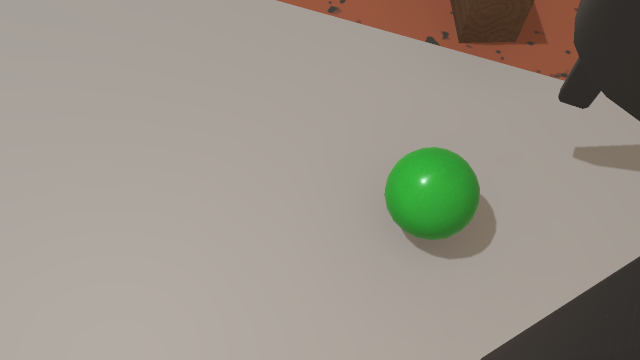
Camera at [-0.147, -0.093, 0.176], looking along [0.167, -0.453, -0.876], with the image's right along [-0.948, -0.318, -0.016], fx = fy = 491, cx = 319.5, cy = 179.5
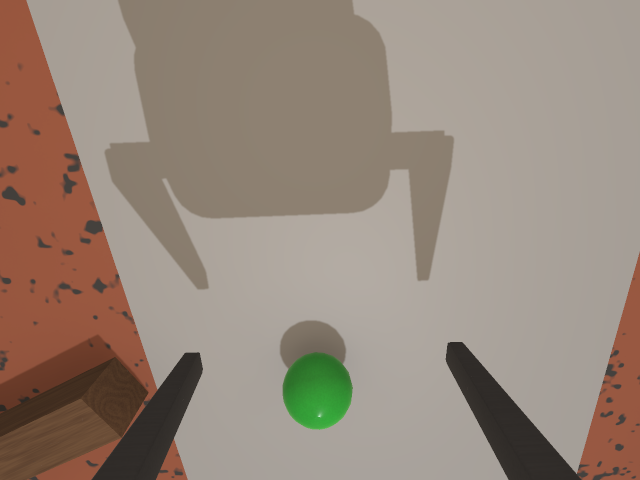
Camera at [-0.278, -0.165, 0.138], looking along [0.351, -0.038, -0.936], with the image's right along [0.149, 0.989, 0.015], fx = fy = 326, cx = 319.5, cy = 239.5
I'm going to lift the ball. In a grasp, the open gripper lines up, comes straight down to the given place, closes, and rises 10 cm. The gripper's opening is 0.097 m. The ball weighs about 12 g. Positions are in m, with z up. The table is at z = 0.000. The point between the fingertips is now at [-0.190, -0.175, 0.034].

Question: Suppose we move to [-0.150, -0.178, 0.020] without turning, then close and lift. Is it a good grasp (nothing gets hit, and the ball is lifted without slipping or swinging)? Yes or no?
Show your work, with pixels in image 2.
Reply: Open fingertips: [228, 409] and [430, 401]
Their height above the table: 0.020 m
Way in: clear.
The fingers overlap it by 0.014 m from their tips.
Width at the pads: 0.031 m
Once gripped, the pads press on it about 20° from head-on.
Weight: about 12 g
Center of mass: [317, 389], 0.007 m horizontally from the middle of where it's gripped
The pads can hold that.
Answer: Yes

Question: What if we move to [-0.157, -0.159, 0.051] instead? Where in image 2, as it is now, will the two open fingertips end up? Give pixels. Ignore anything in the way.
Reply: [250, 456] and [505, 445]

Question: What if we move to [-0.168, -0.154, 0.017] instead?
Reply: [270, 369] and [479, 360]
